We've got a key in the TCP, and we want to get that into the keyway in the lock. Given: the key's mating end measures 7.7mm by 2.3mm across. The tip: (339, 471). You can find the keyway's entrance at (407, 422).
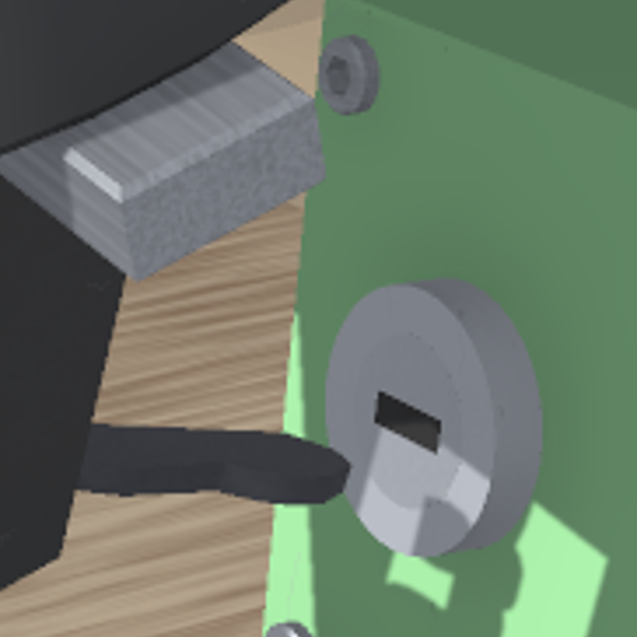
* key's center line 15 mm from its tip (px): (177, 465)
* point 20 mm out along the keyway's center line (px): (201, 453)
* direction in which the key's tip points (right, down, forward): [0.81, -0.06, 0.58]
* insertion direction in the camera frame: [0.81, -0.21, 0.55]
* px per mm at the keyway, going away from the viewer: 7.9
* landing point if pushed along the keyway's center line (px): (464, 451)

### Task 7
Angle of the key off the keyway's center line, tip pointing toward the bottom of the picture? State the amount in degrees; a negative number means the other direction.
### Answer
+9

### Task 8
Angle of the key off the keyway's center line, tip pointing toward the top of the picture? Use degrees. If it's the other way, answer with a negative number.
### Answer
-9

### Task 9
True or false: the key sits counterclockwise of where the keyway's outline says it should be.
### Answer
False.

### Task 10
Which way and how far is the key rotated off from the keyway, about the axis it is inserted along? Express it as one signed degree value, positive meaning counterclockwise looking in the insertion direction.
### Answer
-9°

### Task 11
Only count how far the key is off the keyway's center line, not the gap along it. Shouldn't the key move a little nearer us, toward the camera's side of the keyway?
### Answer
No

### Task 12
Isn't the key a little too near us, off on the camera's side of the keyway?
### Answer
Yes

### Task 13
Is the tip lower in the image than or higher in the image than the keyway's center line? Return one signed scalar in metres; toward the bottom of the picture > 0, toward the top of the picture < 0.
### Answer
+0.0029

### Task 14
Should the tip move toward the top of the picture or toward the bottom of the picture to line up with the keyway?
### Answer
up
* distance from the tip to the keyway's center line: 0.0070 m
